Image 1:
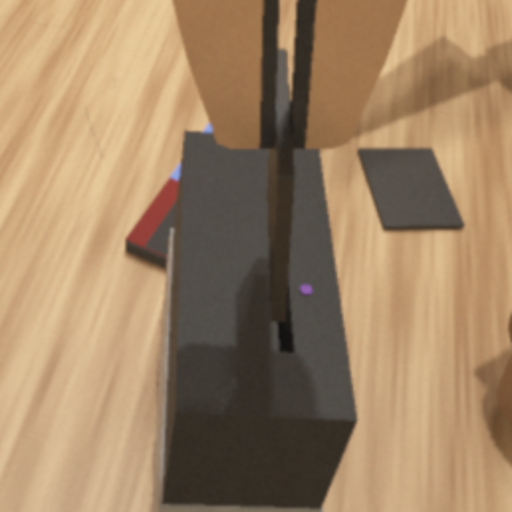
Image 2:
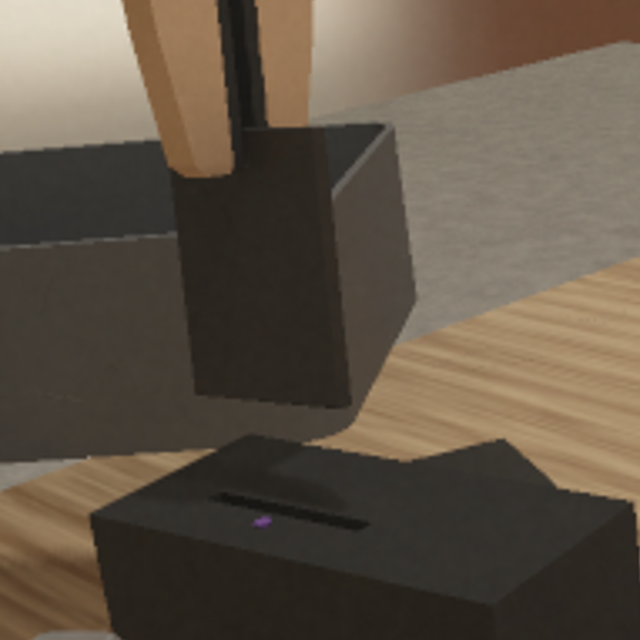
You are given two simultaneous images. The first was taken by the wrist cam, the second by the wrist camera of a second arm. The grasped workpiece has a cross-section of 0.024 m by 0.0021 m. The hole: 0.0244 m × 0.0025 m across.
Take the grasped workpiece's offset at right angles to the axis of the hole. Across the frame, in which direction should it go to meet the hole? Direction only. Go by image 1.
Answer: right
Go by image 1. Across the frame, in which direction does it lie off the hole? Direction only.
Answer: left
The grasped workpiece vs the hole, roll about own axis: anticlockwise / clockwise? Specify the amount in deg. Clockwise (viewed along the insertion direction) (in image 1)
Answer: clockwise, 1°
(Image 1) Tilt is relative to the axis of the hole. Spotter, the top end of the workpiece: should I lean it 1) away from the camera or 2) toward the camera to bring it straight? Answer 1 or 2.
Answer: 1
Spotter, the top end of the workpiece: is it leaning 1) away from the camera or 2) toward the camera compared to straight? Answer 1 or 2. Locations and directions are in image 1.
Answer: 2
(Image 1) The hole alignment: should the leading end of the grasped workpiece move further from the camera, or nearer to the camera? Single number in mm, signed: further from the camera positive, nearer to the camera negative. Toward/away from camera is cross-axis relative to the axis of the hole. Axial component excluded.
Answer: +3.6
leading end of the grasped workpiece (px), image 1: (275, 254)
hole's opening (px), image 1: (282, 289)
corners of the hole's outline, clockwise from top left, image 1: (270, 233), (284, 234), (294, 353), (279, 352)
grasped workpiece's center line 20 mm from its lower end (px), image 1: (279, 169)
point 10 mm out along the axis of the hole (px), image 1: (291, 251)
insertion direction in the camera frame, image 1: [-0.12, 0.75, 0.65]
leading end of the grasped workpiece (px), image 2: (271, 400)
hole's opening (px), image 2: (286, 510)
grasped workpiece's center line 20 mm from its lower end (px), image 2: (253, 232)
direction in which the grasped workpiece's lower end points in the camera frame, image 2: [0.07, 0.98, 0.17]
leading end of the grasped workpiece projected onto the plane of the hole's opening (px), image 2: (287, 496)
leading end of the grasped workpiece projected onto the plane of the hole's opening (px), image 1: (264, 302)
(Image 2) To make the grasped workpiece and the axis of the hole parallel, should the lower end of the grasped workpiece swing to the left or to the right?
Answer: right
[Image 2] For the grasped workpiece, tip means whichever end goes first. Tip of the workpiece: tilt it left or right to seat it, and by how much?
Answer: Right by 3°
